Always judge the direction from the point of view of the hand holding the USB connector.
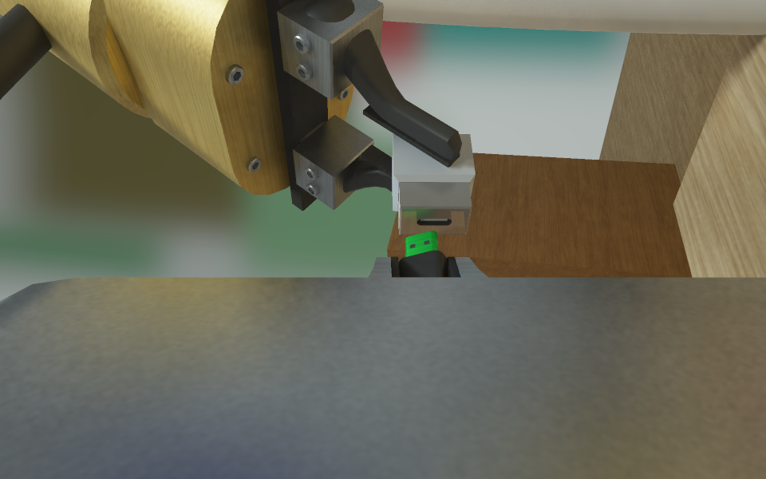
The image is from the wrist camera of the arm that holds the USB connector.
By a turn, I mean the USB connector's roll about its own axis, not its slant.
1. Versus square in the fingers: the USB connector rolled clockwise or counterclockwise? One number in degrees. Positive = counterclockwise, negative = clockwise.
+25
